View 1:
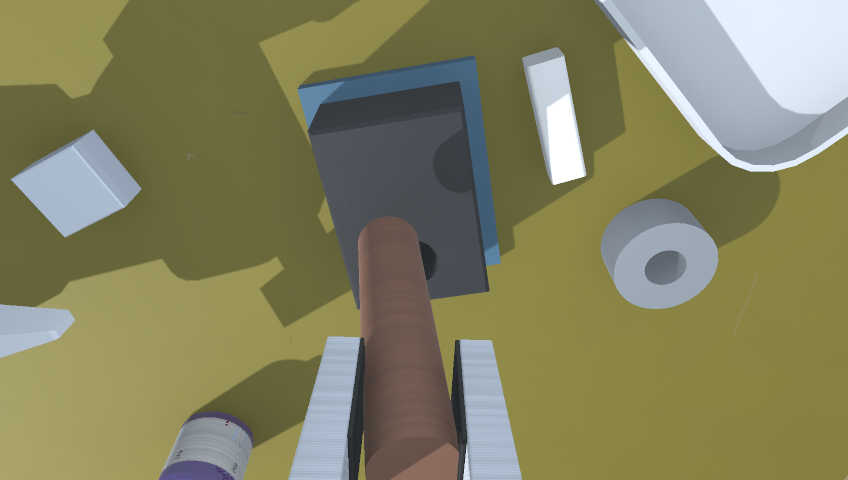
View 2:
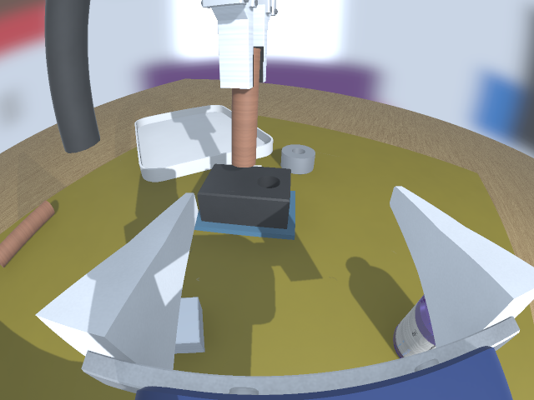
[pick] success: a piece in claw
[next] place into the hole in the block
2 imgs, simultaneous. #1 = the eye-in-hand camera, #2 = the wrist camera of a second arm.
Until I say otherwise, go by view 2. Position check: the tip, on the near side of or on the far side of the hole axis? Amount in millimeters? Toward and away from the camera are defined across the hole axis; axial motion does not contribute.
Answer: Near side, 1 mm
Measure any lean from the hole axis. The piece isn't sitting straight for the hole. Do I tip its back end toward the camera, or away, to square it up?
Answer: Toward
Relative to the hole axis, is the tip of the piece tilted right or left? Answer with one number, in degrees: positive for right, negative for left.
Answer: -2
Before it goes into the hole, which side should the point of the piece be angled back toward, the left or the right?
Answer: It should be angled back toward the right.
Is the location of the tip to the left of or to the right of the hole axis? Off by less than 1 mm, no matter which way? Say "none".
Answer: Left
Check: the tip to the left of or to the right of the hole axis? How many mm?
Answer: Left, 20 mm
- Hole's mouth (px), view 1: [411, 262]
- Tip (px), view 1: [388, 242]
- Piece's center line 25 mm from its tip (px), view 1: [393, 288]
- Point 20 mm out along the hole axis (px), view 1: [410, 296]
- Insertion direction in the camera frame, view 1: [0.00, -0.51, 0.86]
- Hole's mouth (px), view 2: [268, 181]
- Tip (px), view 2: [243, 162]
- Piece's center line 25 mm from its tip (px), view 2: [244, 131]
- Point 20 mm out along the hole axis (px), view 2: [269, 159]
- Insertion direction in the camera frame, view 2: [-0.02, 0.82, 0.58]
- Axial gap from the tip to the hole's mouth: 18 mm
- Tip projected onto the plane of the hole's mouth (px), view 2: [244, 182]
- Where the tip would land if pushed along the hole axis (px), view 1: [390, 216]
